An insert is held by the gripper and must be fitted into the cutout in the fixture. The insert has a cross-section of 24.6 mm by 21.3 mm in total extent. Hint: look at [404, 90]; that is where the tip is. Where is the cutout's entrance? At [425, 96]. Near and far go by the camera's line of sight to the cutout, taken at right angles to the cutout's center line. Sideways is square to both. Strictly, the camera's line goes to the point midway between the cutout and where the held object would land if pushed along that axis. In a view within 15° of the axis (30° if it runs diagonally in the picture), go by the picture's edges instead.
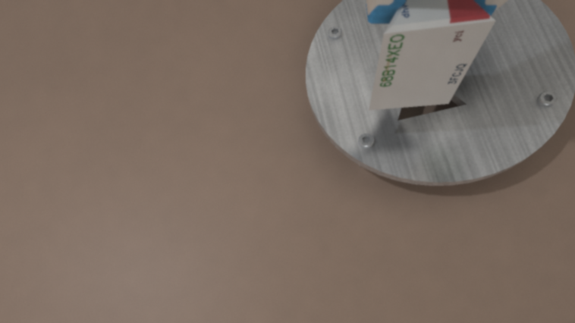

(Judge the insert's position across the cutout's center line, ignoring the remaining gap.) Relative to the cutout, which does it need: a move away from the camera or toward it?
away
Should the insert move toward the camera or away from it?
away
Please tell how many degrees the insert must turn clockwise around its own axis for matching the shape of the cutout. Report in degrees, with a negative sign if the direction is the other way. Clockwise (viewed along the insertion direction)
-10
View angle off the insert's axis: 34 deg
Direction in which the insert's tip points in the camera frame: [0.18, 0.28, 0.94]
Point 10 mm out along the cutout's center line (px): [433, 80]
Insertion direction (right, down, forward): [0.18, 0.28, 0.94]
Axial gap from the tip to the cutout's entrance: 17 mm
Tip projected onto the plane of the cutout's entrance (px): [396, 115]
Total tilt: 0 deg
